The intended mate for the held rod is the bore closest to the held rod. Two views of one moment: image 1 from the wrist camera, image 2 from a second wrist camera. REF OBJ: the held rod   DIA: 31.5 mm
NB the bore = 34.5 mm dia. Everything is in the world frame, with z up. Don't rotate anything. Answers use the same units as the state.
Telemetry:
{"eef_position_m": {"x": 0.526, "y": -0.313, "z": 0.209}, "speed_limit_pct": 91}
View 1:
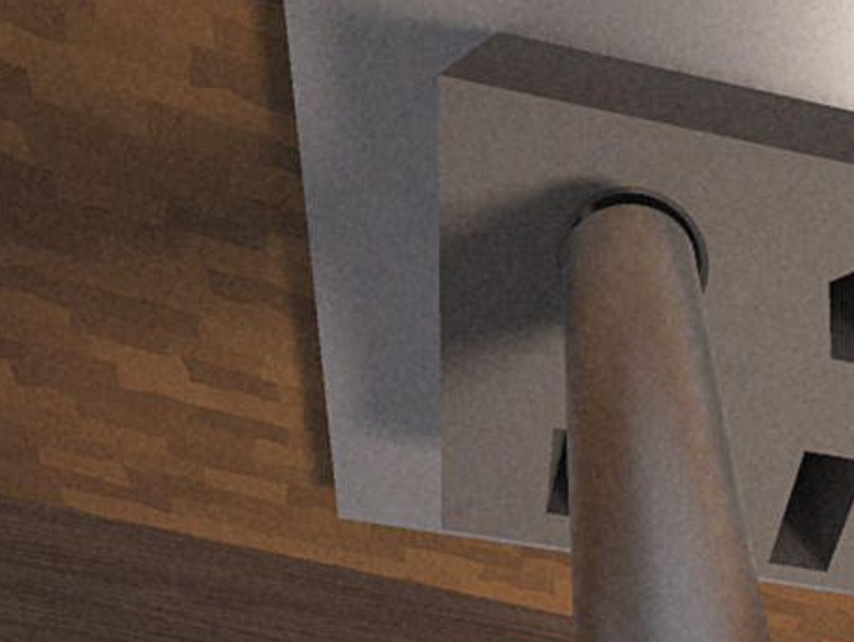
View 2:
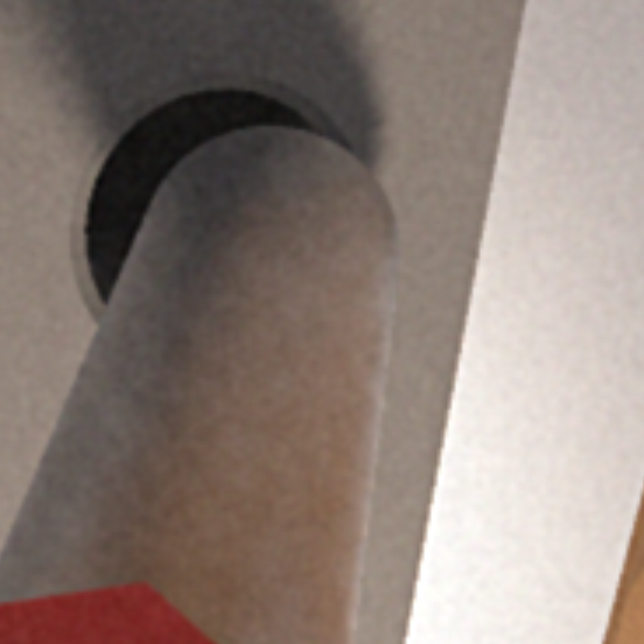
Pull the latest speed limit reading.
91%
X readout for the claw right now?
0.526
